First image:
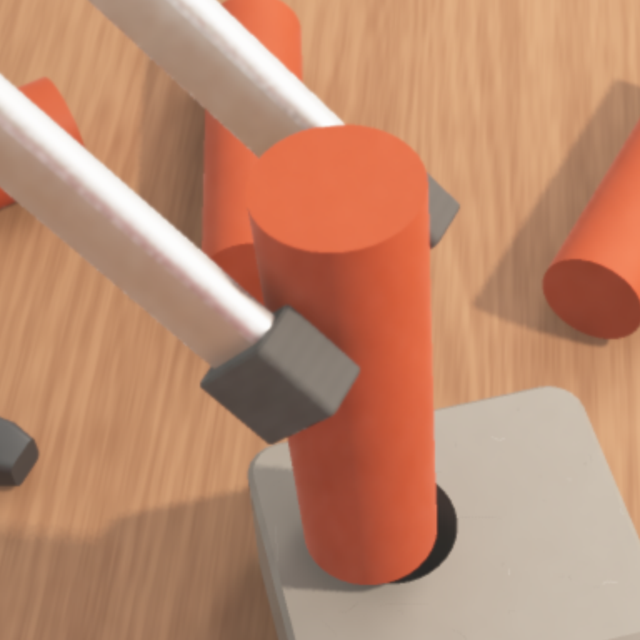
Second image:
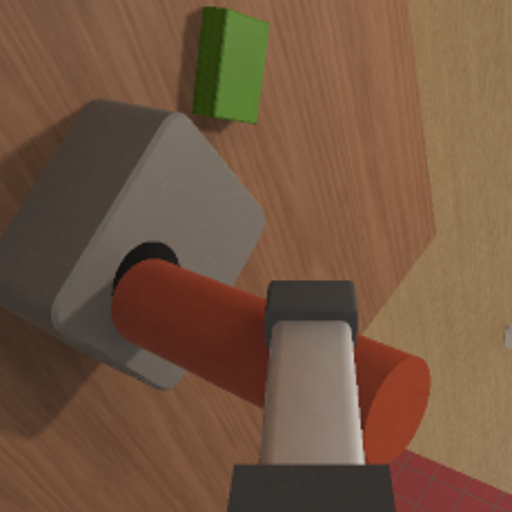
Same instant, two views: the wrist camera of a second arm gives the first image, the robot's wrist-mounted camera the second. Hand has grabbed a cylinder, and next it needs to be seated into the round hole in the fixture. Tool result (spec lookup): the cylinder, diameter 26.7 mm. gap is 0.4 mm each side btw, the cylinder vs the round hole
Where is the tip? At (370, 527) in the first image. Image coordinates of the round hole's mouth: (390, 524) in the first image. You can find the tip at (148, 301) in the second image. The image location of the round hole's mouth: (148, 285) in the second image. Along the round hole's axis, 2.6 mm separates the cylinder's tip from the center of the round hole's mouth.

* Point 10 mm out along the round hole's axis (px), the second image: (171, 293)
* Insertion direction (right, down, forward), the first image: [0.00, 0.53, 0.85]
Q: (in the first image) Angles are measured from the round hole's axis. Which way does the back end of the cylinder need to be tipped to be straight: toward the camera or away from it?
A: The back end needs to be tipped toward the camera.
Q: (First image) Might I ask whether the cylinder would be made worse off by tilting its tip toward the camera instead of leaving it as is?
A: Yes
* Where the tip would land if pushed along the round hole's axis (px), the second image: (143, 299)
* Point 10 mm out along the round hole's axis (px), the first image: (390, 498)
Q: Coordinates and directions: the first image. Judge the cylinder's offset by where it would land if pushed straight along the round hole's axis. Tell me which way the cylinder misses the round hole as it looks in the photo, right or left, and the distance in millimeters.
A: Left, 4.0 millimeters
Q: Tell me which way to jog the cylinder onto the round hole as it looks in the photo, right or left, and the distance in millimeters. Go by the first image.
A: Right, 4.0 millimeters
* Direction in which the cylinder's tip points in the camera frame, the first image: [0.06, 0.57, 0.82]
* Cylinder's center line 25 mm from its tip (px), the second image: (204, 326)
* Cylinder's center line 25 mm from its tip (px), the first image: (362, 453)
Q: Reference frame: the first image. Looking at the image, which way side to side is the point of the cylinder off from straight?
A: Right
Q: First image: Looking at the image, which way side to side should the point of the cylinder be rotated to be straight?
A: Left
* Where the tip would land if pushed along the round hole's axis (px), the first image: (370, 533)
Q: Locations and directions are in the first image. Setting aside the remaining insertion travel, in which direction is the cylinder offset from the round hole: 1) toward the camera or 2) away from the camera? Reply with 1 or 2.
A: 1
